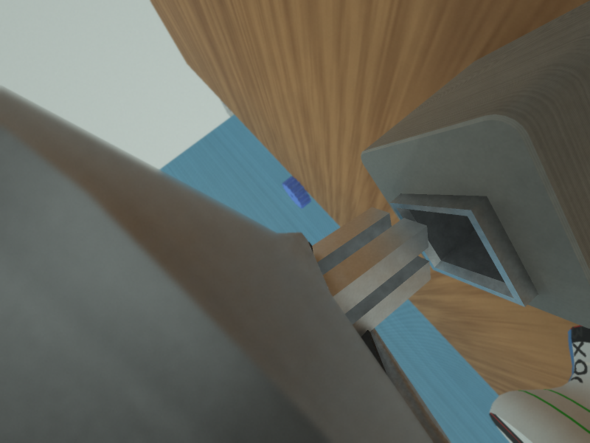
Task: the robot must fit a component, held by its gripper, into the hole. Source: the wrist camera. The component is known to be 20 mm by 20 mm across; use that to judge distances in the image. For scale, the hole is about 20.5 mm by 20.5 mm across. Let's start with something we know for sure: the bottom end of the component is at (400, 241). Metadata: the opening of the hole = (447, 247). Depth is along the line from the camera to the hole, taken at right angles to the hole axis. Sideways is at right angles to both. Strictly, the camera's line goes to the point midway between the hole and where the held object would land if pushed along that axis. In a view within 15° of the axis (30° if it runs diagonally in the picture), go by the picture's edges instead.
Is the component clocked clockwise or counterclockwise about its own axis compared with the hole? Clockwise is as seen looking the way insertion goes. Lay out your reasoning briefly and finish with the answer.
Across its tip, its midline runs from (376, 231) to (429, 254)
Matched to the hole, that would run from (378, 239) to (426, 244)
So it's rolled about 19° clockwise
=> Clockwise
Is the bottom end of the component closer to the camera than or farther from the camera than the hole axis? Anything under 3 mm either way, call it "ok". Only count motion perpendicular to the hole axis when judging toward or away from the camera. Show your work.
Tip at (400, 241), hole at (447, 247)
Gap along the axis ≈ 3.6 mm
Pushed straight in, it lands at (408, 234)
Its miss has a component of 16.7 px farther from the camera
Scale that way ≈ 1.43 px/mm
Offset = 16.7 / 1.43 = 11.7 mm
=> Farther
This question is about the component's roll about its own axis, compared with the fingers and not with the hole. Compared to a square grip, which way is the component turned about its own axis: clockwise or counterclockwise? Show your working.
Across its tip, its midline runs from (376, 231) to (429, 254)
Square in the fingers, that would run from (379, 239) to (426, 244)
So it's rolled about 20° clockwise
=> Clockwise
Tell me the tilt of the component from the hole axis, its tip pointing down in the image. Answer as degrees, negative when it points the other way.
+3
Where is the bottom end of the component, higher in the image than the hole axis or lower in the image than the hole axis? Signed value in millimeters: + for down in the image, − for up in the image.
-9.5
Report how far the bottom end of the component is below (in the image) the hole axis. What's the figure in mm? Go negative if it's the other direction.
-9.5
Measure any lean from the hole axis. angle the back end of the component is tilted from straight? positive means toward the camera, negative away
+15°
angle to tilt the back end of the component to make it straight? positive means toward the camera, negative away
-15°
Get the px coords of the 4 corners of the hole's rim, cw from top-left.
(403, 213), (463, 222), (501, 289), (436, 264)
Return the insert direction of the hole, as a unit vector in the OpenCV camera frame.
[0.77, -0.63, 0.10]
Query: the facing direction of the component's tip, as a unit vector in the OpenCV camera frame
[0.81, -0.49, 0.32]
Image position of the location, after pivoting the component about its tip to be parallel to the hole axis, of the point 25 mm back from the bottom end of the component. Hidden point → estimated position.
(340, 293)
